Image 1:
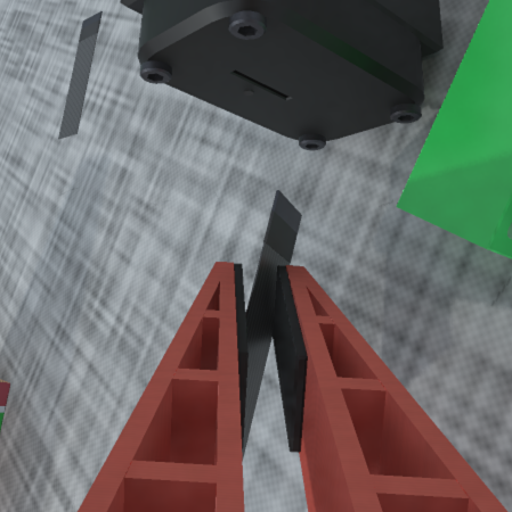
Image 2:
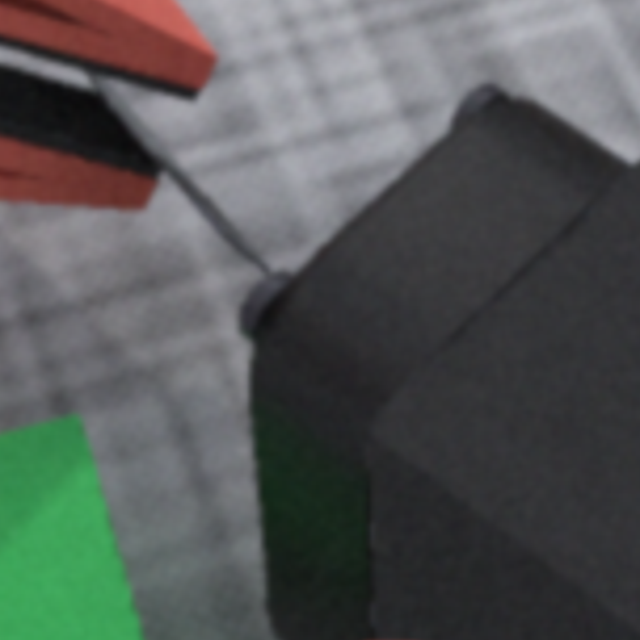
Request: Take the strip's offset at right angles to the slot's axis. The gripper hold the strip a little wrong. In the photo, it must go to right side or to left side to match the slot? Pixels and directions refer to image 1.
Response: Left side

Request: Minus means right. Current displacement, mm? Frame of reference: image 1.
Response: -5.8 mm

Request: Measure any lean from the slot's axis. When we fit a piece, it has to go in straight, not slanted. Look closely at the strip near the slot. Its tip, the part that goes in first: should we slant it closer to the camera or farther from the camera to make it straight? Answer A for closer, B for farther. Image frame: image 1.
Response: B

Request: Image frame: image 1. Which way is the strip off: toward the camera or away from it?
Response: Away from the camera, 9.1 mm.

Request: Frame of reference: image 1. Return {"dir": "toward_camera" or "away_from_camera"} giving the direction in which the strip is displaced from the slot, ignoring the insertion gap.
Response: {"dir": "away_from_camera"}

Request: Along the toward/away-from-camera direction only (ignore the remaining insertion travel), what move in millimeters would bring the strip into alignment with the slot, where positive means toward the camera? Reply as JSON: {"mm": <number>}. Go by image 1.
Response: {"mm": 9.1}

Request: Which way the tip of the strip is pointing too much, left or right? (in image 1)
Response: It points too much to the right.
